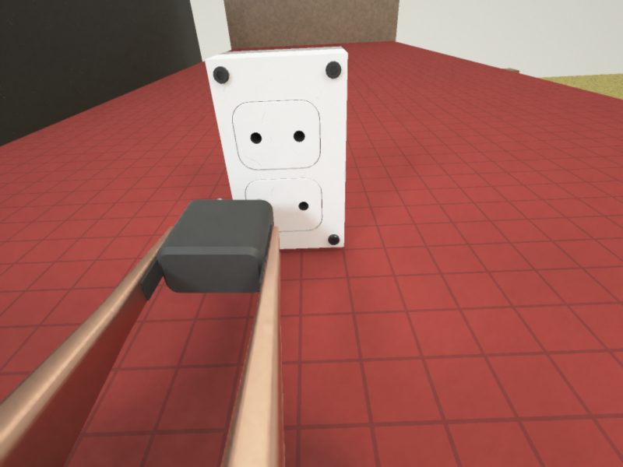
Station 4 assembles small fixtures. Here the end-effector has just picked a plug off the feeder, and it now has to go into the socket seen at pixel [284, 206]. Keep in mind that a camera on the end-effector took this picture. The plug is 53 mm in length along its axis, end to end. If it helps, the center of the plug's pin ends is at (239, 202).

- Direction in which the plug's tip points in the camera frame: [0.00, -0.56, 0.83]
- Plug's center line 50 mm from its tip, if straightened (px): (214, 268)
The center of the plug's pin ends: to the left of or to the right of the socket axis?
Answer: Left
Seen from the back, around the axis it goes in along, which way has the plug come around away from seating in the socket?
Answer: Clockwise
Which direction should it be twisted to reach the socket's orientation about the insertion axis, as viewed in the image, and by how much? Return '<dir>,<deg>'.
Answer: counterclockwise,2
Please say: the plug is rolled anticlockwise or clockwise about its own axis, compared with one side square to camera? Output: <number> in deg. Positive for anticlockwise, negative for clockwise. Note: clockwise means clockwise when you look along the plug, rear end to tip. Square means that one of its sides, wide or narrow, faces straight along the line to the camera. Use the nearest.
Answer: +25
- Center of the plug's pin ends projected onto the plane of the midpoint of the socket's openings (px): (240, 200)
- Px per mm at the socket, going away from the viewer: 1.7
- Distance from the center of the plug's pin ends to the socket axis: 21.8 mm
